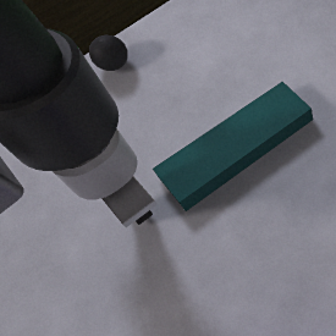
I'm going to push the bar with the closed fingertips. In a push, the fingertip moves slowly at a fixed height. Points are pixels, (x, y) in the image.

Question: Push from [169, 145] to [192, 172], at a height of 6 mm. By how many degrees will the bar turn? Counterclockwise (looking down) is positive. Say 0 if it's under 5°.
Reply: 20
